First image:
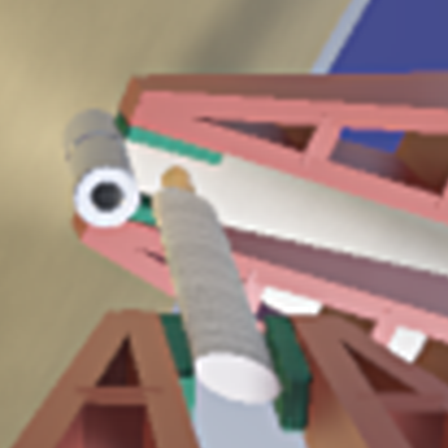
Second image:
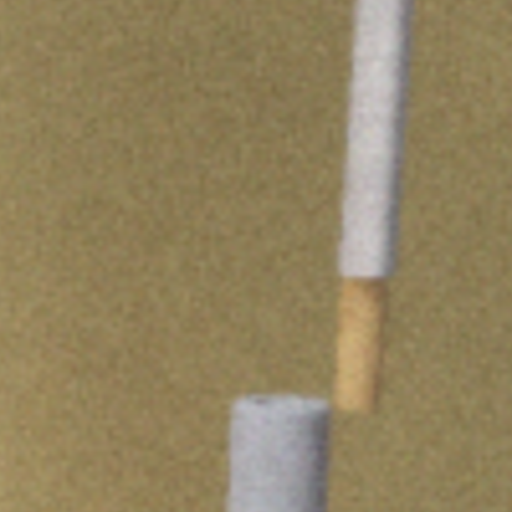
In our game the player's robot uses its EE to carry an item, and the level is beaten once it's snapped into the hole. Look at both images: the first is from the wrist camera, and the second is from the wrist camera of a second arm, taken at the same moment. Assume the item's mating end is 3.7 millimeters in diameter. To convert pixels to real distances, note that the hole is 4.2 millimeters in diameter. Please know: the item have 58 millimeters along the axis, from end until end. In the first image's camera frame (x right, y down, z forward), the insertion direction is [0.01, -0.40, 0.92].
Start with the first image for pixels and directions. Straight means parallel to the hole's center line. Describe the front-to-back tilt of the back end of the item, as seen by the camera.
Leaning toward the camera

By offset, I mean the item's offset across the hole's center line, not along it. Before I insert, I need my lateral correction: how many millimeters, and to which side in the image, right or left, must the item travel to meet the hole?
8.6 mm, left

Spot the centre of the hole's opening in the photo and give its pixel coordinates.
[106, 196]

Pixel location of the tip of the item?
[175, 179]

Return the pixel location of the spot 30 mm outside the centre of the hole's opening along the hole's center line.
[130, 296]

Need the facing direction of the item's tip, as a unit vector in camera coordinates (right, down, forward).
[0.04, -0.36, 0.93]

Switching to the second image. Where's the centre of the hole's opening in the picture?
[281, 402]

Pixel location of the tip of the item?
[358, 408]

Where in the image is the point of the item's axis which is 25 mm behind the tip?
[380, 83]

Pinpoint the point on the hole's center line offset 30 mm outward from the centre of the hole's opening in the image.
[296, 26]

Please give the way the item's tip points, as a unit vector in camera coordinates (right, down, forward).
[-0.04, 0.99, 0.14]

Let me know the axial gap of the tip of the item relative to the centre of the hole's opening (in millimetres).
0.5 mm

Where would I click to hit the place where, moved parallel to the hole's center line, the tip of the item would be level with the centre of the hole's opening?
[357, 414]

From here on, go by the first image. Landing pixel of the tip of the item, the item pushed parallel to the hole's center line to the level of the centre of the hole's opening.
[175, 178]
